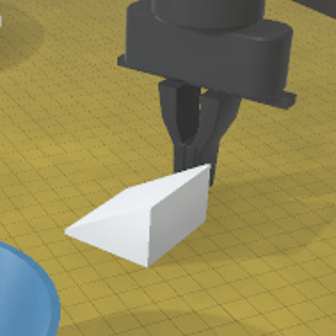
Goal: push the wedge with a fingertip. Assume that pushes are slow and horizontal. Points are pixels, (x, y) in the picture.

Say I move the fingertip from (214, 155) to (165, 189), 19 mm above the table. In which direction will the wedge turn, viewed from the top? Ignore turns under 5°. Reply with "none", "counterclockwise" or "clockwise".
none
